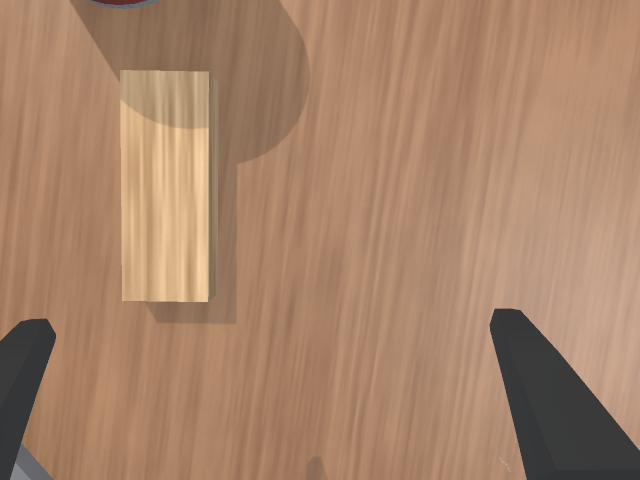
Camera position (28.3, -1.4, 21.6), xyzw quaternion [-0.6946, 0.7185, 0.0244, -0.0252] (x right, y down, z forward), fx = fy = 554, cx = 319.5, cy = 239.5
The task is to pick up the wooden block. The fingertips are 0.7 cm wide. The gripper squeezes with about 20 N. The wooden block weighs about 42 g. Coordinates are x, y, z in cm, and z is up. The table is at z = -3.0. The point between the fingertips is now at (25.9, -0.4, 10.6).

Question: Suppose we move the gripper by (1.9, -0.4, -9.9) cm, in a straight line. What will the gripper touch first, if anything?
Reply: Nothing

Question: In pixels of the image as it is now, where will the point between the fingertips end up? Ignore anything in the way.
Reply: (303, 215)

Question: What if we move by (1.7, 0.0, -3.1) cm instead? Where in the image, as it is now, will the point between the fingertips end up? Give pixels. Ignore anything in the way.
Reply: (279, 228)

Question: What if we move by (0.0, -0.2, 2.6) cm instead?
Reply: (270, 358)
